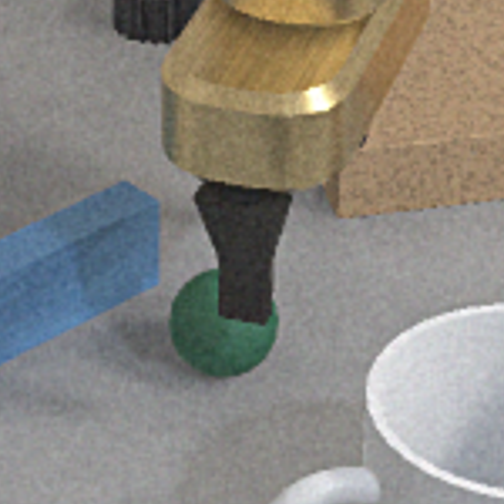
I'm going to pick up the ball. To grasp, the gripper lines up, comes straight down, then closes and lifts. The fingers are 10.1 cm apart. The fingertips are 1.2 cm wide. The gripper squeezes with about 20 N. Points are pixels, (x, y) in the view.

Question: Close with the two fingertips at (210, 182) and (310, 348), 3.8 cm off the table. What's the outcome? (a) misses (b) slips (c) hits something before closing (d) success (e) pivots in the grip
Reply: a
